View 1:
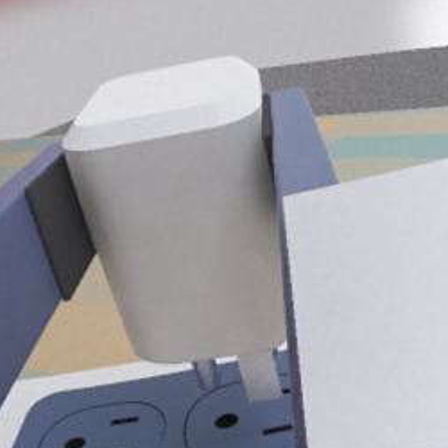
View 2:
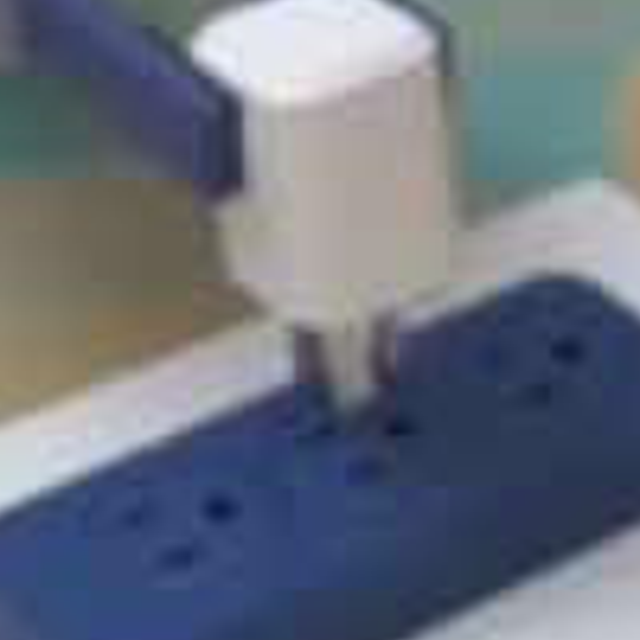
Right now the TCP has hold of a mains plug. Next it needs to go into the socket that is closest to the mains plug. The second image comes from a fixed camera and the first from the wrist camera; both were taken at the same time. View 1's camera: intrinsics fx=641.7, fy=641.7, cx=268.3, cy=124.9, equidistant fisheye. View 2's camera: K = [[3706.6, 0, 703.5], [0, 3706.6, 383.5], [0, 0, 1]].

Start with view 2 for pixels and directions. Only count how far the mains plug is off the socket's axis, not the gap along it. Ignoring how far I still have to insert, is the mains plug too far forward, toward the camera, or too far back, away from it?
It's too far back.
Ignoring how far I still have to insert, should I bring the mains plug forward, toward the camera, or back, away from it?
I should bring it forward.
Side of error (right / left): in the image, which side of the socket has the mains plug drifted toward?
Left
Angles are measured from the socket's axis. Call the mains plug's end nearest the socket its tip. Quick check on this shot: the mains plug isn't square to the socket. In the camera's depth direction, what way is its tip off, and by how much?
Toward the camera, 4°
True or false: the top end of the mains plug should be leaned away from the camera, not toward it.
False
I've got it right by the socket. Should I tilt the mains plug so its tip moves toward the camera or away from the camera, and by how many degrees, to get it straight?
Tip away from the camera, 4°
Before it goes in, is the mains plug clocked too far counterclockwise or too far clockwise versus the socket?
clockwise
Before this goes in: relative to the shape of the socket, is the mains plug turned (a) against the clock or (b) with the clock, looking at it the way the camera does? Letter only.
b
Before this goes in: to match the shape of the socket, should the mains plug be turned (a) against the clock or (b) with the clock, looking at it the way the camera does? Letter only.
a
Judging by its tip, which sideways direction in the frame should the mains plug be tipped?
Left
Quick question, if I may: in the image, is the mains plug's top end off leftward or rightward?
It is off 6° leftward.
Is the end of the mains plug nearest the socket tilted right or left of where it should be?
right
